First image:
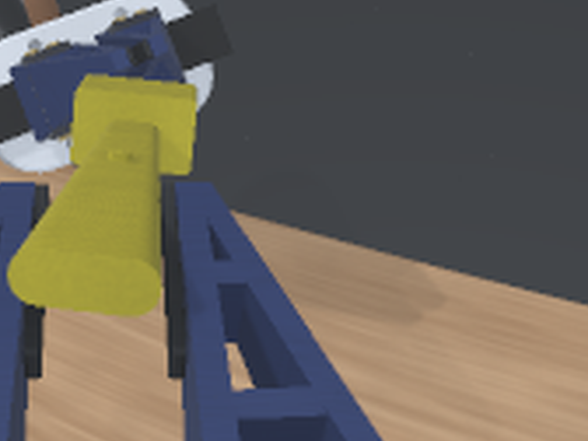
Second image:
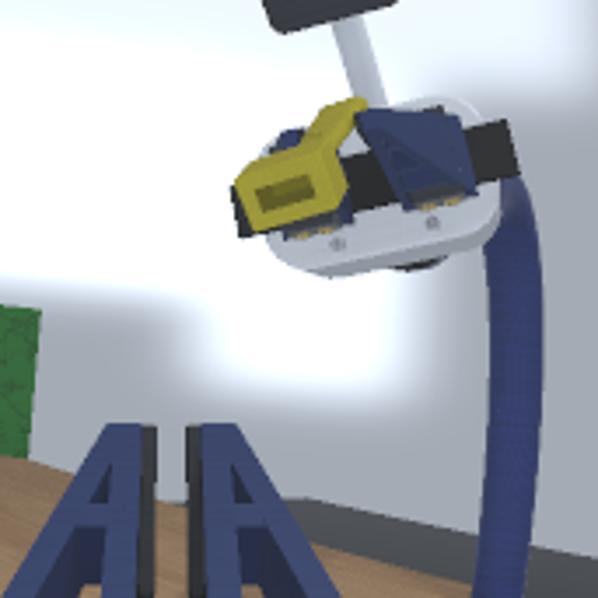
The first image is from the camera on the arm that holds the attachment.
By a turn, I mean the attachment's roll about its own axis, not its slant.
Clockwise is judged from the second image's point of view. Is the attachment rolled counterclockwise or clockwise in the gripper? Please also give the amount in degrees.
counterclockwise, 4.7 degrees
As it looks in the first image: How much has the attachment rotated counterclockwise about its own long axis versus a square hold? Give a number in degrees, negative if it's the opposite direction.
-4.7
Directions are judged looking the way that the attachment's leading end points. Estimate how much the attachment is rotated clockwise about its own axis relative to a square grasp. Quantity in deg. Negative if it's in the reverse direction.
4.7
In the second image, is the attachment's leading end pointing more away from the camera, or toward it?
toward
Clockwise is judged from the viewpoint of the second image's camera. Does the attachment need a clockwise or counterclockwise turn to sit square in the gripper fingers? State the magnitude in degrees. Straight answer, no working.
clockwise, 4.7 degrees
